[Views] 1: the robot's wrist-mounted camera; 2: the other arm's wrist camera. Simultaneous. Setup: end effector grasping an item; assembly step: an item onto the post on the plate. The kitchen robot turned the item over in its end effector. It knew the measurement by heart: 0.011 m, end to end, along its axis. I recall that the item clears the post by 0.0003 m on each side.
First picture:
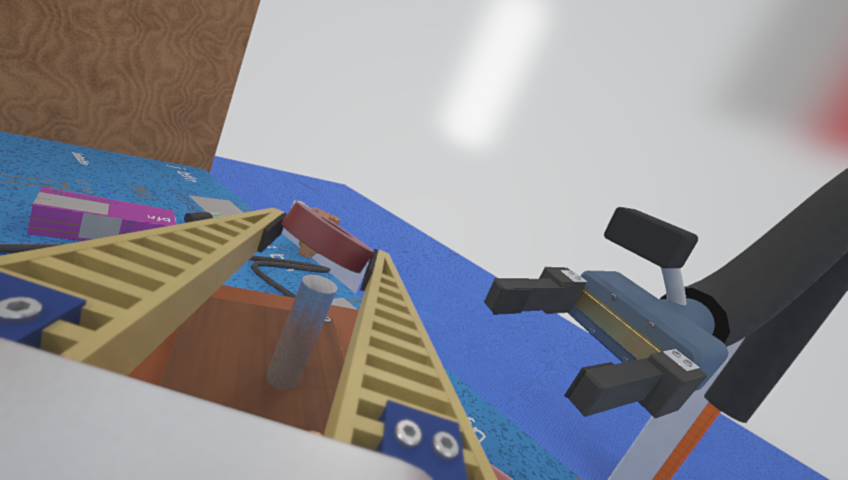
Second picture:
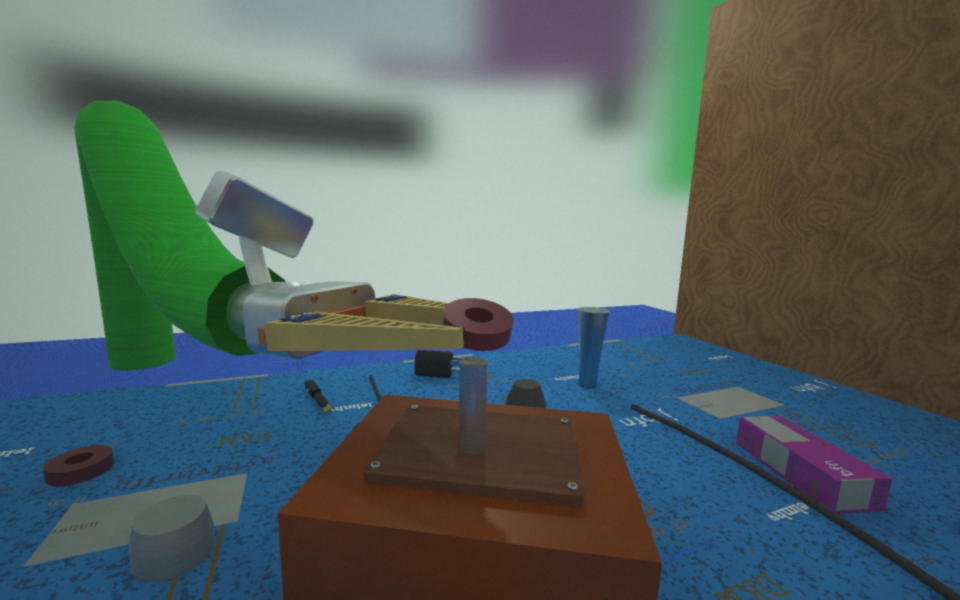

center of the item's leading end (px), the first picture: (322, 248)
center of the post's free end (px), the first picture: (320, 283)
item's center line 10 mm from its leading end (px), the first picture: (335, 228)
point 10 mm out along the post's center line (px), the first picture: (328, 263)
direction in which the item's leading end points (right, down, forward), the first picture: [-0.56, 0.83, -0.05]
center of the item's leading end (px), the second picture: (476, 331)
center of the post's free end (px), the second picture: (473, 361)
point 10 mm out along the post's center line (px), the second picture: (474, 344)
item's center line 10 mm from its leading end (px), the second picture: (478, 315)
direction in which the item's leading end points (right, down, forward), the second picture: [-0.14, 0.88, 0.46]
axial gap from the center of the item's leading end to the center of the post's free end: 16.1 mm
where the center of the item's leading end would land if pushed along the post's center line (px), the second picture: (475, 359)
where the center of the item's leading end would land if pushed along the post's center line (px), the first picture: (309, 281)

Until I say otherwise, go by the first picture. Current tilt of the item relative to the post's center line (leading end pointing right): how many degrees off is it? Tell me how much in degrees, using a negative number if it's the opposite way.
-13

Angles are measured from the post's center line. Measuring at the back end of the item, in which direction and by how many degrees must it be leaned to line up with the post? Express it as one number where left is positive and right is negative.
+13°

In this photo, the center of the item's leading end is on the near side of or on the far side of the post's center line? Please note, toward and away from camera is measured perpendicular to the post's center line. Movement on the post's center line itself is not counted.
near side

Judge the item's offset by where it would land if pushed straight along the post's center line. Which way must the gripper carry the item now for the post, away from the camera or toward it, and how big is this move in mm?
Away from the camera, 1.1 mm.

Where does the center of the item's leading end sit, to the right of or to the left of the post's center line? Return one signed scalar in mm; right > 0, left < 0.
-4.6

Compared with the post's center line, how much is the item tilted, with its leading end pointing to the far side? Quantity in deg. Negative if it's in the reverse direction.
-13

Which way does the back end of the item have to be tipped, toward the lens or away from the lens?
Toward the lens

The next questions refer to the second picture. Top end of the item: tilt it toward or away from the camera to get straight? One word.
away
